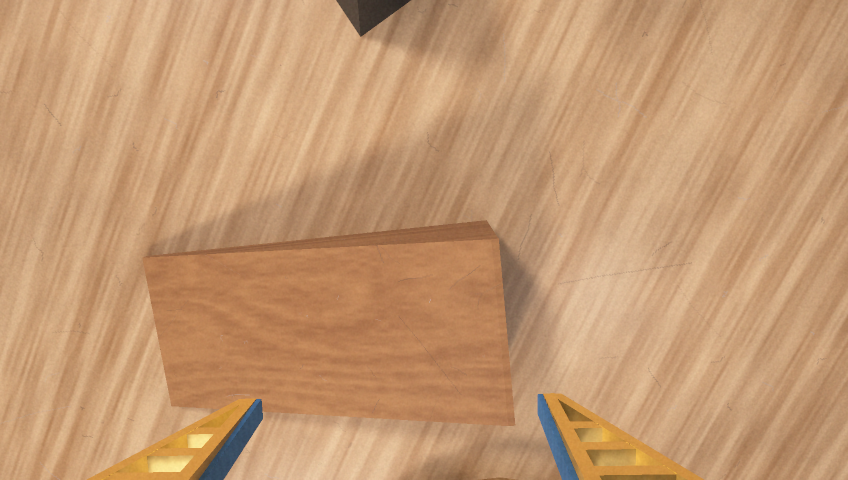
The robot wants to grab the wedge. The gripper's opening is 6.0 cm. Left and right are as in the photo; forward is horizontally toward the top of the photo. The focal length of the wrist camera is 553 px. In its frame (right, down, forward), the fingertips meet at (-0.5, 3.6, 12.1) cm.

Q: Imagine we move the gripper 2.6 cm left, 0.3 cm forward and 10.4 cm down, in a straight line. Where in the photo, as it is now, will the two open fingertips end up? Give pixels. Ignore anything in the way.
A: (279, 282) and (427, 278)

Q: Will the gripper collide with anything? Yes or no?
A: Yes

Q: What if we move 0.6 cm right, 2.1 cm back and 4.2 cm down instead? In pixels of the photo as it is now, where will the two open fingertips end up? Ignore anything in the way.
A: (328, 408) and (528, 405)

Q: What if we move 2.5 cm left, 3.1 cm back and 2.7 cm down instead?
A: (208, 465) and (423, 462)
